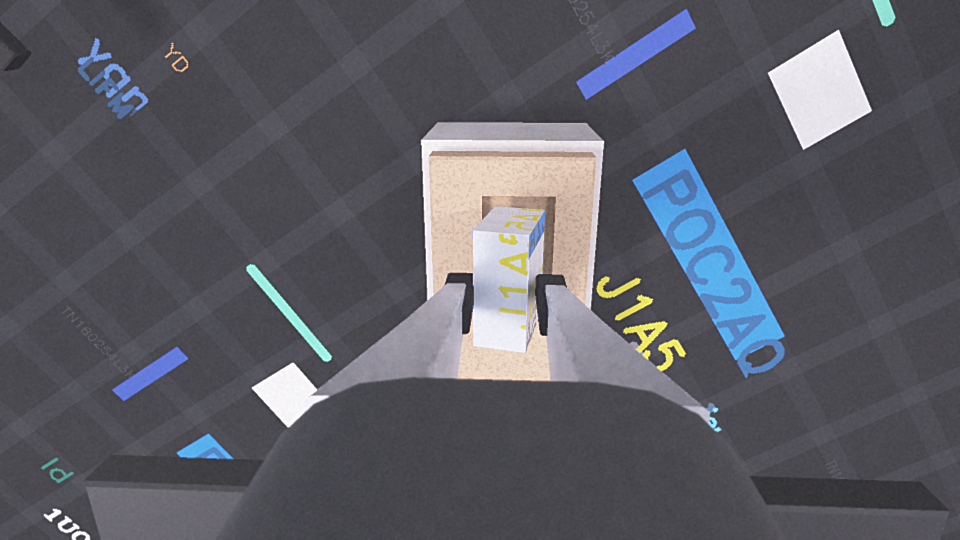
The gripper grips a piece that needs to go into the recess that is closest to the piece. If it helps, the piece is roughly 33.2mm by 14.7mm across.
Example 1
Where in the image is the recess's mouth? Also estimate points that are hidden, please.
(517,260)
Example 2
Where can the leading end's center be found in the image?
(518,261)
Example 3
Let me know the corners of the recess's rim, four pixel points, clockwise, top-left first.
(481,195), (556,196), (549,319), (481,318)
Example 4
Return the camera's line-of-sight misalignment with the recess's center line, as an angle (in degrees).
21 degrees
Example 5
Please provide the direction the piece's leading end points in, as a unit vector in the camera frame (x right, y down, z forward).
[0.26, -0.35, 0.90]
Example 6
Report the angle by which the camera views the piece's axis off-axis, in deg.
23 degrees
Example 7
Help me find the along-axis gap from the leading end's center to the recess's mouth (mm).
5 mm
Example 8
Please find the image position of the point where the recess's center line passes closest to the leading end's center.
(517,265)
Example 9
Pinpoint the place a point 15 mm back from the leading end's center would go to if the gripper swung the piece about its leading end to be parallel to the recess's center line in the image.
(519,281)
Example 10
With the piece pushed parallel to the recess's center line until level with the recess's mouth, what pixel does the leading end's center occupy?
(518,256)
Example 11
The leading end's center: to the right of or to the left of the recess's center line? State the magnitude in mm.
0 mm
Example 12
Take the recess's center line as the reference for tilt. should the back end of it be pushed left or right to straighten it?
right
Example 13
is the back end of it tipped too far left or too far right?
left
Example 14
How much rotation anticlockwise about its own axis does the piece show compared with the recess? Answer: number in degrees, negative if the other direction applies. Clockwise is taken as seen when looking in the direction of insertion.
0
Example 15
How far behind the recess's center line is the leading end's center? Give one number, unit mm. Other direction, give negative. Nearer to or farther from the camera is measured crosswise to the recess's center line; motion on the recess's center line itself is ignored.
-1
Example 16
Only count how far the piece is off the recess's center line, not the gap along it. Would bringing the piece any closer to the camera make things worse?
Yes
